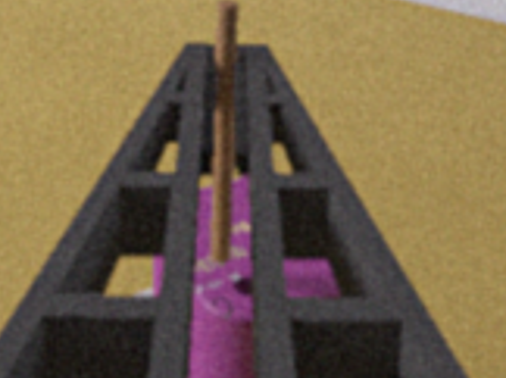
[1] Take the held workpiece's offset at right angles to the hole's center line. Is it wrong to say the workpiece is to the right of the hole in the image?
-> Yes
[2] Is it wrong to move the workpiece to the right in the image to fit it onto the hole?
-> No
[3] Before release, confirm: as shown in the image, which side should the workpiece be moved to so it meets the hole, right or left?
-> Right
